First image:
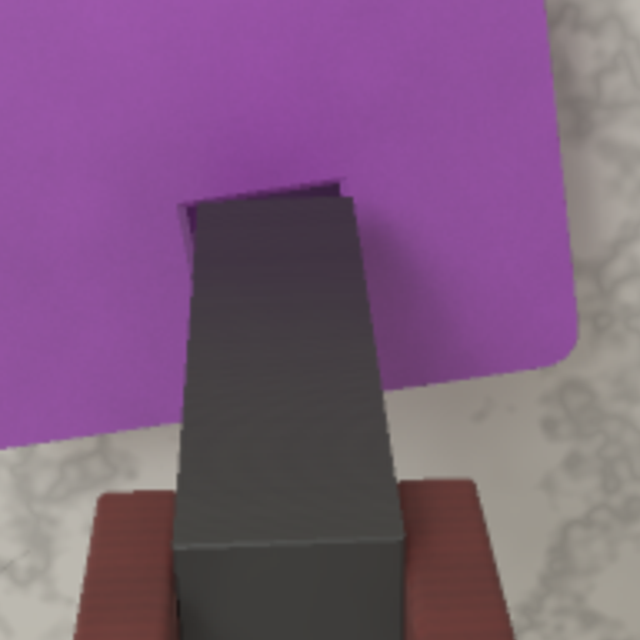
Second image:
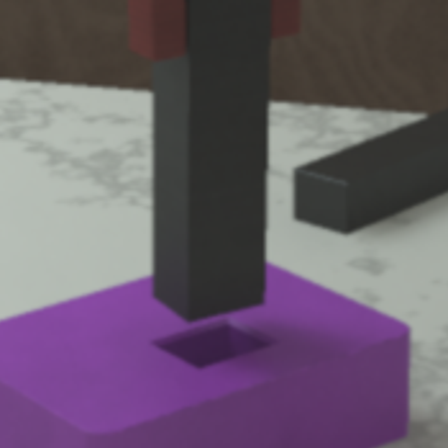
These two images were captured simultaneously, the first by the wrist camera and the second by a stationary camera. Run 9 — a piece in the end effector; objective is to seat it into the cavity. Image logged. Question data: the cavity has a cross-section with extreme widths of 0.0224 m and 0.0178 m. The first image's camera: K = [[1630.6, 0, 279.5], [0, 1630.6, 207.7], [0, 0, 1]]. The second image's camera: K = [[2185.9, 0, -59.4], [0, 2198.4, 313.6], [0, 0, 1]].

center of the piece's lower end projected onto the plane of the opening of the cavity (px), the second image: (209, 336)
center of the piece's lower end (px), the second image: (208, 301)
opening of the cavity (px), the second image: (214, 342)

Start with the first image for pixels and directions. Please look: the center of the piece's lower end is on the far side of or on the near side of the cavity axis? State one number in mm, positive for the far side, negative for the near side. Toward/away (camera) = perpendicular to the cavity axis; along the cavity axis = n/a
-3.8
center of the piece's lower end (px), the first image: (277, 253)
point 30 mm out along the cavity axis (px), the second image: (212, 224)
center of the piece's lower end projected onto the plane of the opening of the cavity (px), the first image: (276, 229)
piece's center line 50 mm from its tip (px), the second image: (210, 103)
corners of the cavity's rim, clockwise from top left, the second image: (154, 342), (228, 319), (274, 341), (200, 366)
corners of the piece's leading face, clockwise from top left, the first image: (197, 201), (352, 194), (354, 304), (204, 309)

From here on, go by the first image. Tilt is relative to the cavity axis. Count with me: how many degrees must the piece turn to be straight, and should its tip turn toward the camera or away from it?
3 degrees, away from the camera.

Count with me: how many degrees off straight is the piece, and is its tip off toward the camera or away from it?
3 degrees, toward the camera.

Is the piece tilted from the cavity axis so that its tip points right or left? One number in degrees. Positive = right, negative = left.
0
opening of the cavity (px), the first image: (272, 254)
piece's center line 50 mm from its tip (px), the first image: (284, 440)
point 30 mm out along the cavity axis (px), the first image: (275, 342)

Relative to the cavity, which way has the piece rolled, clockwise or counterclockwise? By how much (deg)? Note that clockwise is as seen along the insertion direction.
clockwise, 7°

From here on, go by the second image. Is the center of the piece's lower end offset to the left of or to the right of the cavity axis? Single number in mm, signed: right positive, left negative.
-1.3

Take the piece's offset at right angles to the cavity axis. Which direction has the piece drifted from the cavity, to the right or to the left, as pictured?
It has drifted to the left.
